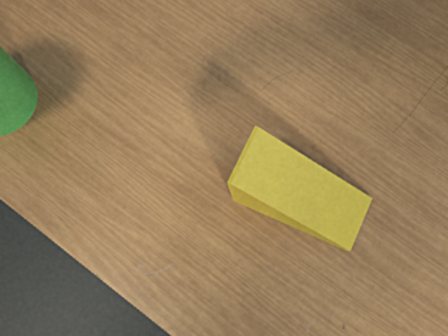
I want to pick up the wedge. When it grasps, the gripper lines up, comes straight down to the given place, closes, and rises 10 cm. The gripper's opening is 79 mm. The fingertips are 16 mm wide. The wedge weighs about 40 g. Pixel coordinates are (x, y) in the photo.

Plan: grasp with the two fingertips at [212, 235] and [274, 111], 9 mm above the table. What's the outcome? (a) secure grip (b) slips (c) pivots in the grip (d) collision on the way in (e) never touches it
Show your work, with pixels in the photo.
Way in: clear.
The fingers overlap it by 25 mm from their tips.
Width at the pads: 32 mm
Once gripped, the pads press on it head-on.
Weight: about 40 g
Center of mass: [286, 187], 24 mm horizontally from the middle of where it's gripped
The pads can hold that.
Answer: a
